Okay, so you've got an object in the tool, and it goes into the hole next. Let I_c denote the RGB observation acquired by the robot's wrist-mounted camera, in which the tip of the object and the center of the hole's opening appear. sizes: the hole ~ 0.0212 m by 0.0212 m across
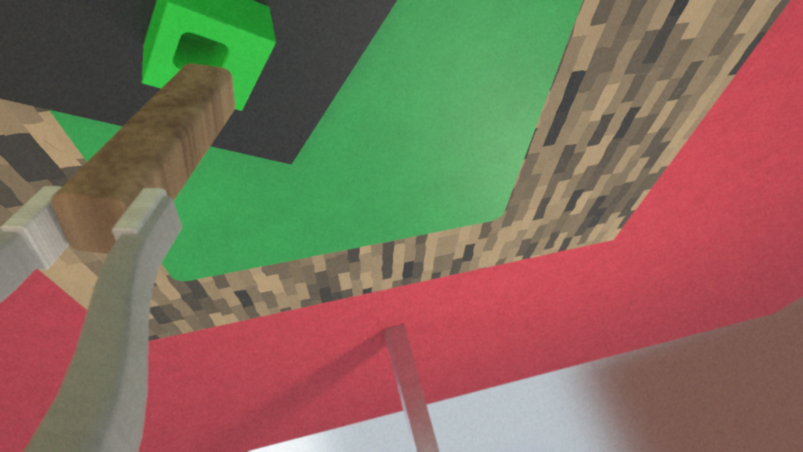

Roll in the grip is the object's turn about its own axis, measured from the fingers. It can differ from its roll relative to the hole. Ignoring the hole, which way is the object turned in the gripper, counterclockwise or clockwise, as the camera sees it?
It's turned clockwise in the gripper.
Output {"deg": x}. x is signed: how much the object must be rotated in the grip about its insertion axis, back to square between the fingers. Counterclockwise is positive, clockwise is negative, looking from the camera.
{"deg": 7}
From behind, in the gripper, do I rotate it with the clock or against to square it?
against
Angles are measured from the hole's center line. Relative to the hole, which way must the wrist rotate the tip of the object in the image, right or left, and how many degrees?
Left, 20 degrees
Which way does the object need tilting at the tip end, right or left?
Left
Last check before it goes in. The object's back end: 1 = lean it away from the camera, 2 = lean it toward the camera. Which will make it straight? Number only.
1
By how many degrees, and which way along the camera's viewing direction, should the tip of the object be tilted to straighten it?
15° toward the camera
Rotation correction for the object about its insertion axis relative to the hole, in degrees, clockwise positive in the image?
+25
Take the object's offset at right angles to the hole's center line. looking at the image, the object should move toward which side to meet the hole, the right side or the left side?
the left side
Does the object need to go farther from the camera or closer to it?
Farther from the camera, by 5.4 mm.
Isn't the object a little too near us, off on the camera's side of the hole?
Yes
